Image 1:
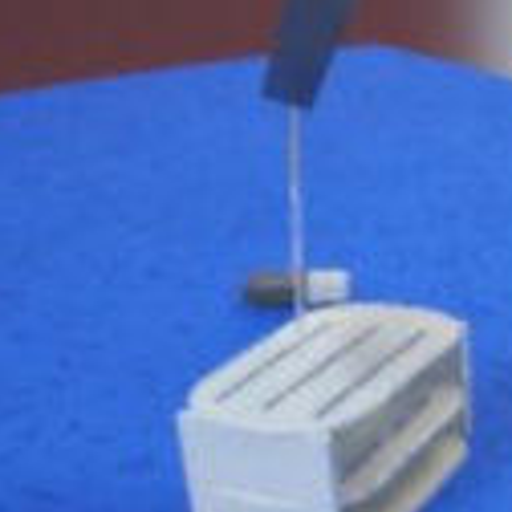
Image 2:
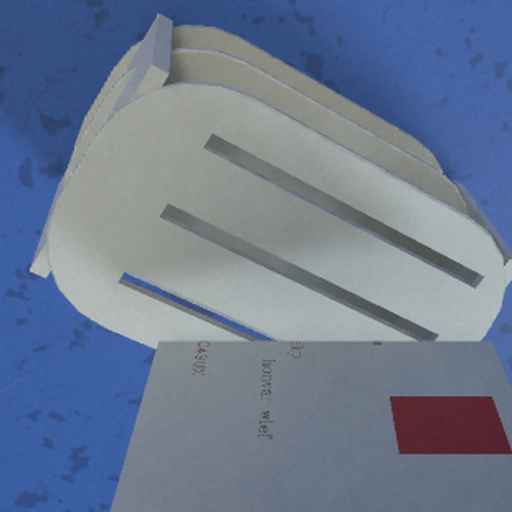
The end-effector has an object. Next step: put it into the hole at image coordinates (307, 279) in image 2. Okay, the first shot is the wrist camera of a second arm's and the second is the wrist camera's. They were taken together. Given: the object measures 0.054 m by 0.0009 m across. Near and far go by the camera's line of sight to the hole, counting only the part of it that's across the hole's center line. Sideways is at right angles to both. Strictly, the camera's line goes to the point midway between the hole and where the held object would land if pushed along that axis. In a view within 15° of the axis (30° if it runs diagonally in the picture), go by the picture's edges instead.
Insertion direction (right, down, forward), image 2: [-0.13, -0.36, 0.92]
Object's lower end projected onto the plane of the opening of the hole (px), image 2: [315, 304]
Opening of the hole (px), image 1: [325, 364]
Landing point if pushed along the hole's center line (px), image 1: [304, 368]
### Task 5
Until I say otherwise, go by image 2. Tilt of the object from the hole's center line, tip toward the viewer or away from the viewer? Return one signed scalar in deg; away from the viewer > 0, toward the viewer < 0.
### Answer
+4
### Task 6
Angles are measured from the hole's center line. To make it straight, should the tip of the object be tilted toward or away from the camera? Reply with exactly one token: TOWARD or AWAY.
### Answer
TOWARD
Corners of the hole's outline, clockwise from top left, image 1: [258, 408], [373, 325], [382, 326], [269, 410]
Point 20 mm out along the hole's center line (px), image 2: [326, 354]
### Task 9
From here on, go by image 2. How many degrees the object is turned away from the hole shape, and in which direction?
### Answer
32° counterclockwise
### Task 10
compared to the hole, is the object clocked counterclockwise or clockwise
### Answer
counterclockwise
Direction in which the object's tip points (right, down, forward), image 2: [0.00, -0.32, 0.95]
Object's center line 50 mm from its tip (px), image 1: [295, 119]
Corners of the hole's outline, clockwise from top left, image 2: [168, 203], [439, 335], [430, 346], [159, 217]
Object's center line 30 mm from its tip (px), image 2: [333, 483]
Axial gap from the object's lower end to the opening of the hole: 10.5 mm
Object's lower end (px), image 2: [325, 342]
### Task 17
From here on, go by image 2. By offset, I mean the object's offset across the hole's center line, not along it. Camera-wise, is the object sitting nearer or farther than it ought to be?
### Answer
farther
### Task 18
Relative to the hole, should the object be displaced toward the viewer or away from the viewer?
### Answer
Toward the viewer
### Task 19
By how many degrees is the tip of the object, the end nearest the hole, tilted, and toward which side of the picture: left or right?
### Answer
7° to the right
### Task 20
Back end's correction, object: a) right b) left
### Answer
a
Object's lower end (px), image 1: [300, 328]
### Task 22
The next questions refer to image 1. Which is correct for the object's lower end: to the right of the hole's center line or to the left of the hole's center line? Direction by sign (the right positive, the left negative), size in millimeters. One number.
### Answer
-5.2
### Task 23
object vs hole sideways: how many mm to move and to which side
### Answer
5.2 mm, right
